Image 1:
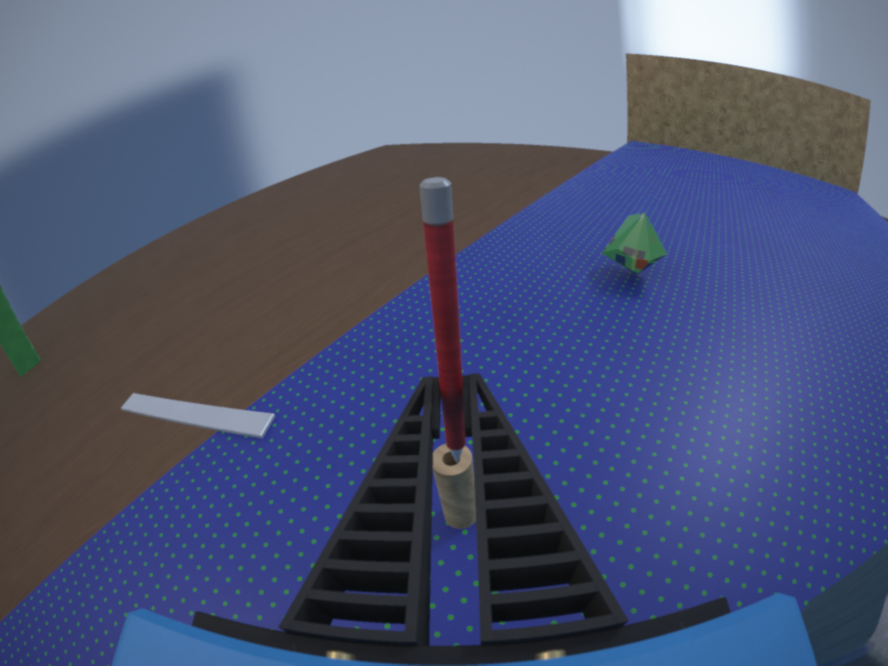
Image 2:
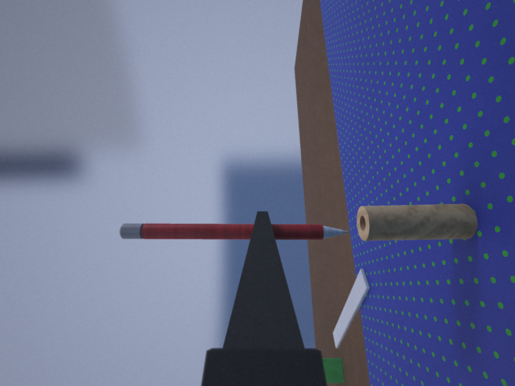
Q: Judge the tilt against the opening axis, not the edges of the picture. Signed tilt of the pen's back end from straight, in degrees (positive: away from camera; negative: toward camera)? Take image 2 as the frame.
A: -2°
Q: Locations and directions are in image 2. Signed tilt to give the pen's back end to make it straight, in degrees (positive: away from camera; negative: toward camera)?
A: +2°
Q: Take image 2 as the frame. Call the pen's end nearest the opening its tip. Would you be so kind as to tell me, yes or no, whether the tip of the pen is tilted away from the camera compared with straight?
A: Yes
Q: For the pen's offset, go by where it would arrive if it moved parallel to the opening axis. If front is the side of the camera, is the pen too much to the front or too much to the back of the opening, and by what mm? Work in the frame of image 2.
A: Too much to the front, 9.5 mm.
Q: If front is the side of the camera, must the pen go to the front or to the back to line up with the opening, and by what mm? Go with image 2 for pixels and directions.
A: To the back, 9.5 mm.
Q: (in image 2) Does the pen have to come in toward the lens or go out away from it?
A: out
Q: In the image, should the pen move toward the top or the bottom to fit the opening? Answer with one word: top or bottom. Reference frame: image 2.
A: top
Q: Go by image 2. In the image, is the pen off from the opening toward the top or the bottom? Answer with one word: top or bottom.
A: bottom
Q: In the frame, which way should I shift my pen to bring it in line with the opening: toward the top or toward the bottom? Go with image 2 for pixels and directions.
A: top
